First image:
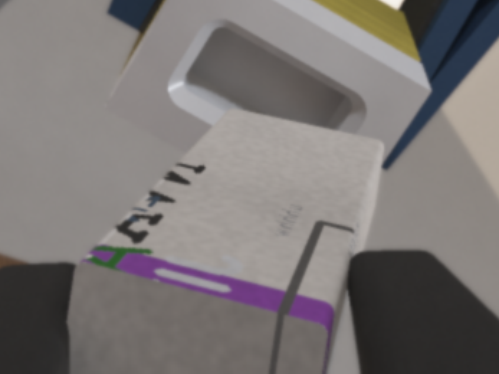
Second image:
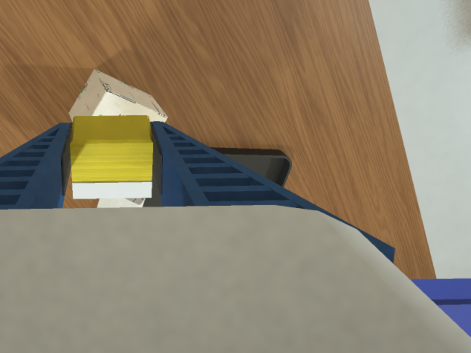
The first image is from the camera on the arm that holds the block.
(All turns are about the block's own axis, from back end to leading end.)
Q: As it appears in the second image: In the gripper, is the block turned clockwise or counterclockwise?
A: Counterclockwise
